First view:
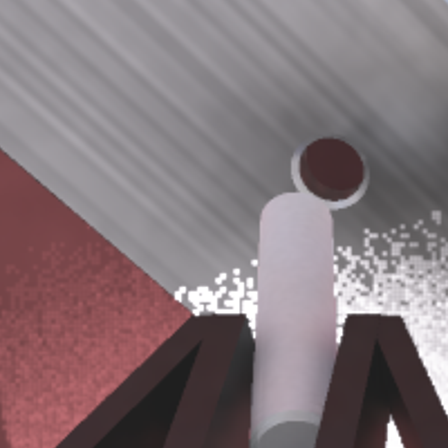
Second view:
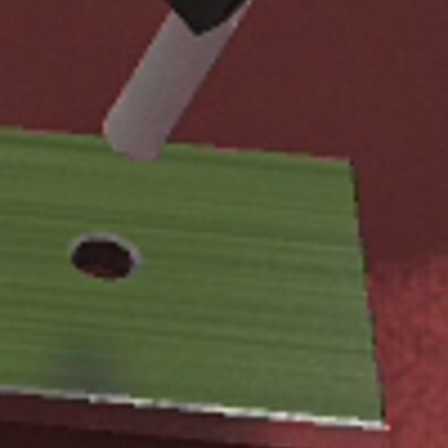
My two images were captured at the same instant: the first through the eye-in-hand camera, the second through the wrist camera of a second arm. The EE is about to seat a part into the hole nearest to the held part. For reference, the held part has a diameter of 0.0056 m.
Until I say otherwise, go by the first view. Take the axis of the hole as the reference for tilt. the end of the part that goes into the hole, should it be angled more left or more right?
right

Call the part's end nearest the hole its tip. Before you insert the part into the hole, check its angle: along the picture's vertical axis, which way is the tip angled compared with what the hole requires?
Up

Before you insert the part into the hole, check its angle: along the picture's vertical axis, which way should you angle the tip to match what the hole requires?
Down

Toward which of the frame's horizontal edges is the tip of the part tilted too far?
Toward the top edge
